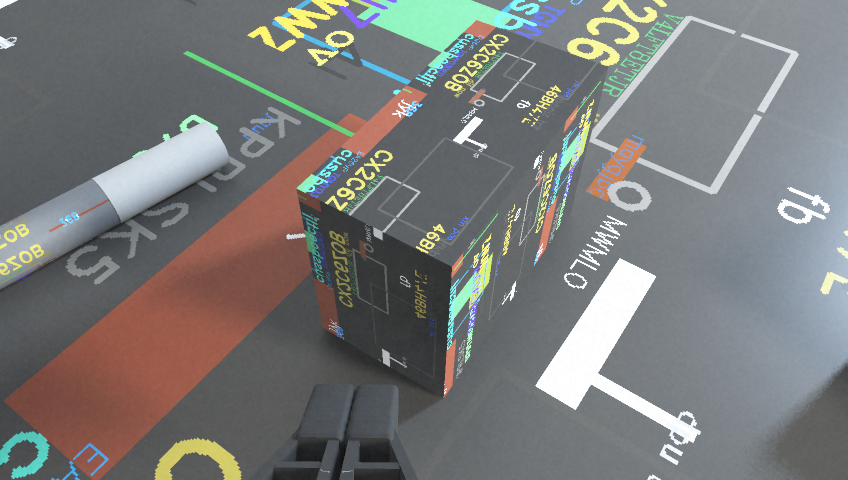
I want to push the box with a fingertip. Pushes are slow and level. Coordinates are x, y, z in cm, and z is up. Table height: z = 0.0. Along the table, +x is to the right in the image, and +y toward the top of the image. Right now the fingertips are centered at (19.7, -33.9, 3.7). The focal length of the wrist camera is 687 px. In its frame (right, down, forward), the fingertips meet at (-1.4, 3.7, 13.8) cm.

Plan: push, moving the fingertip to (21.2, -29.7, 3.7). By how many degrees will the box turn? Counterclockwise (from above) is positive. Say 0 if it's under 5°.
0

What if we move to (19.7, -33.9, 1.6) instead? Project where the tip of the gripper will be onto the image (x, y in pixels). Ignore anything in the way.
(362, 465)

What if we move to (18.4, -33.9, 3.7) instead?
(292, 423)
